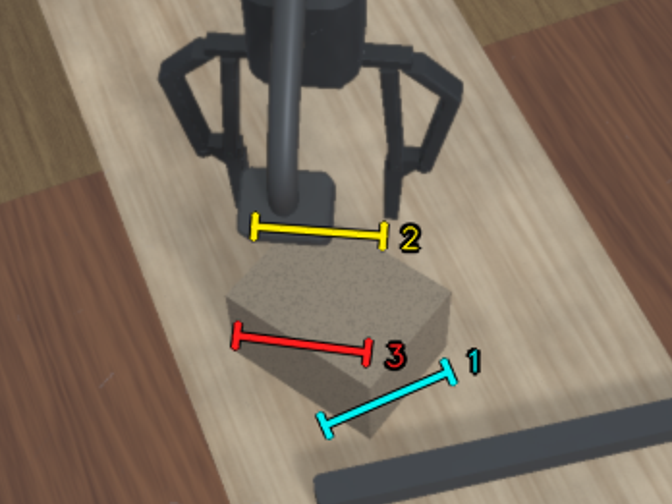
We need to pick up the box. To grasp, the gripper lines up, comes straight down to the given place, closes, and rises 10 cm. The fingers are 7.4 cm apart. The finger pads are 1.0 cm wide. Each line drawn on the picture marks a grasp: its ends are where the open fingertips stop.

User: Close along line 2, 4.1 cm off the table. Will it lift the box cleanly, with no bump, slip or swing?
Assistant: No
